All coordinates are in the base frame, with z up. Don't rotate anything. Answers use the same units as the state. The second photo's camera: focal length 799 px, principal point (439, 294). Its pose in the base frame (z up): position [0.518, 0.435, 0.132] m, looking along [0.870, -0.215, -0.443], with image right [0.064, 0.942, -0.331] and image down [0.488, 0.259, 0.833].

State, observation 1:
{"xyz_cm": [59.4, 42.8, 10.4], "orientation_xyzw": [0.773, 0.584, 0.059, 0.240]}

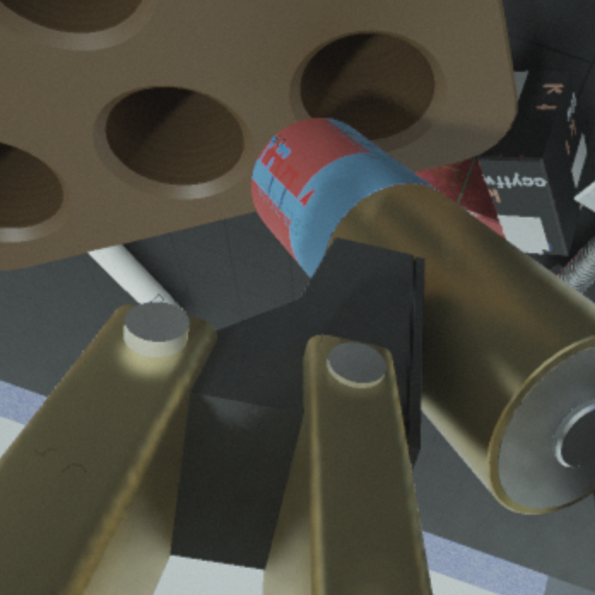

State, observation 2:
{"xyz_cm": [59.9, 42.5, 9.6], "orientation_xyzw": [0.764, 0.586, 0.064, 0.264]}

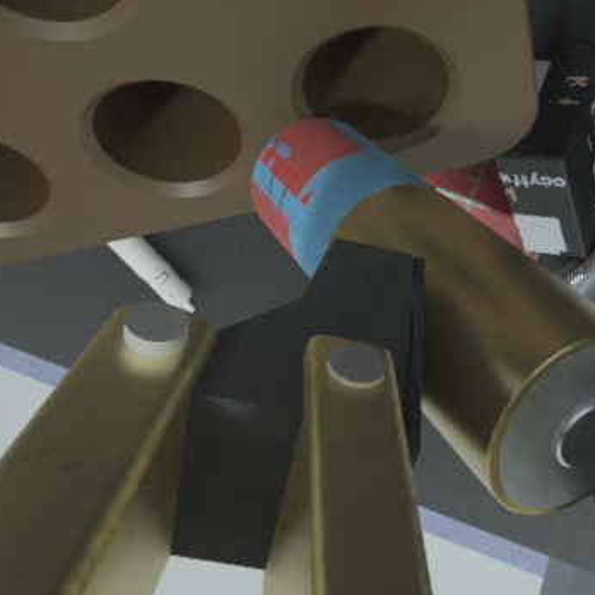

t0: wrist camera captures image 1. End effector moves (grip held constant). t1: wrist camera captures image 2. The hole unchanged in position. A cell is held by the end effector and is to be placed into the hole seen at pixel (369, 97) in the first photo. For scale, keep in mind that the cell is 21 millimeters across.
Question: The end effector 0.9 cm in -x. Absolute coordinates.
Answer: [59.0, 42.5, 9.6]
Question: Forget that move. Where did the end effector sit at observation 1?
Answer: [59.4, 42.8, 10.4]
